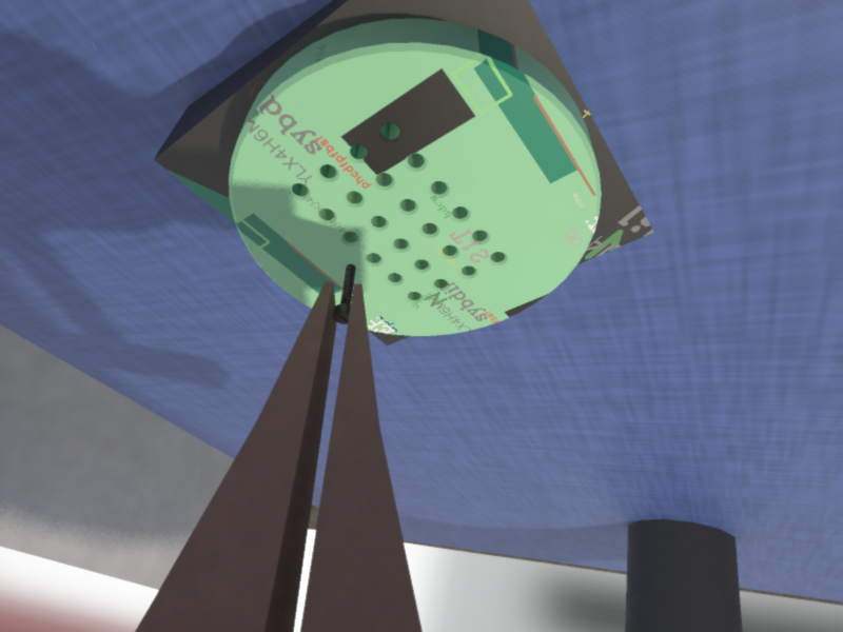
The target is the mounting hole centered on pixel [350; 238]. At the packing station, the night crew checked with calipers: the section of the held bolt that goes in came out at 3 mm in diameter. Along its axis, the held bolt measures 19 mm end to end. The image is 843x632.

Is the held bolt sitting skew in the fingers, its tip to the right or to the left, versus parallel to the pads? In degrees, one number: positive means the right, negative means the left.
0
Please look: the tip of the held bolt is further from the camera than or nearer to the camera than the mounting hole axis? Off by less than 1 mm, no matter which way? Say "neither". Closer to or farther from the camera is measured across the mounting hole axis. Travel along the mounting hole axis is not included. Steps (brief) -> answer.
Tip at [351, 267], mounting hole at [350, 238]
Gap along the axis ≈ 6.0 mm
Pushed straight in, it lands at [353, 252]
Its miss has a component of 13.3 px further from the camera
Scale that way ≈ 2.45 px/mm
Offset = 13.3 / 2.45 = 5.4 mm
So: Further
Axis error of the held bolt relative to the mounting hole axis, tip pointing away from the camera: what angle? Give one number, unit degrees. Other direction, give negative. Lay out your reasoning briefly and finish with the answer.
If it were straight, the held bolt would be seen about 46° from end-on
It's seen about 46° from end-on
Its back end leans 46 - 46 = 0°
So: 0
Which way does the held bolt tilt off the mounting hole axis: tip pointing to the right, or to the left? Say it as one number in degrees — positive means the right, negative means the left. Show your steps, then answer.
Tip at [351, 267]
10 mm back along its center line: [347, 292]
If it were straight, that would be at [347, 292]
The difference has a component of 0.2 px to the left
At about 3.6 px/mm, that's 0.2 / 3.6 = 0.1 mm
Its back end leans asin(0.1 / 10) = 1° that way, so its tip points to the right
So: 1
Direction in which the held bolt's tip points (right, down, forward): [0.03, -0.77, 0.64]
